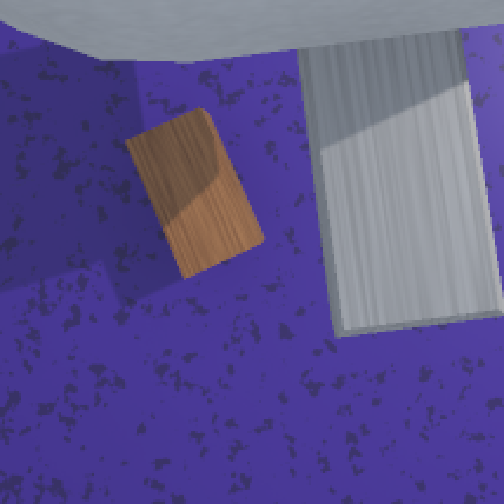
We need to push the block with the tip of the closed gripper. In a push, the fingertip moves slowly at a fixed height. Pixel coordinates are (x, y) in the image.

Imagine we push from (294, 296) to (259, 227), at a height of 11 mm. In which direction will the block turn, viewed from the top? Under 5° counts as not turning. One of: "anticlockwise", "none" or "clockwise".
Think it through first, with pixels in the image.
In the image, it goes mostly up.
The center of mass is at (197, 191).
The push's line passes right of the center of mass.
Pushing up, right of the center of mass, turns it counterclockwise.
Answer: anticlockwise
